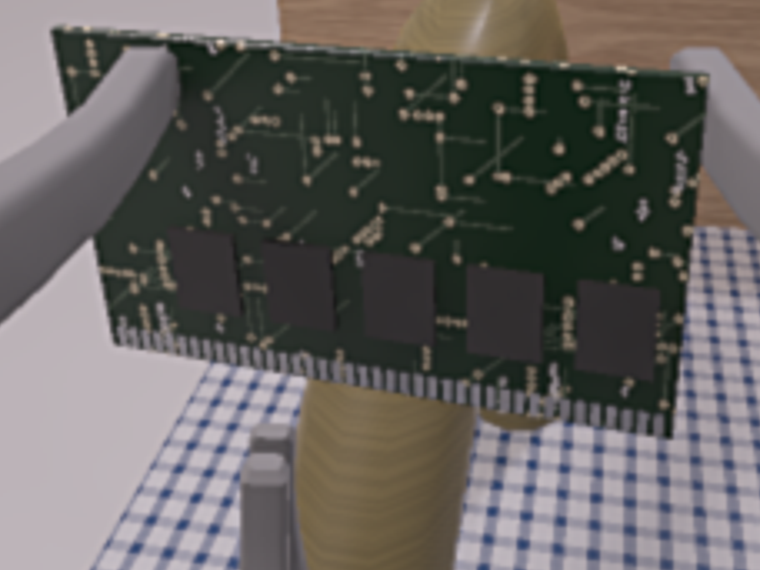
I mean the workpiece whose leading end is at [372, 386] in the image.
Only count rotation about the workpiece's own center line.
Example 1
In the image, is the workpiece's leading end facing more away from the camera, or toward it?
away
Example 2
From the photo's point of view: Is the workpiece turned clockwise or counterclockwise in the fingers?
clockwise
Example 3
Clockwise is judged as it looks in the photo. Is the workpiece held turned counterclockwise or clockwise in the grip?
clockwise
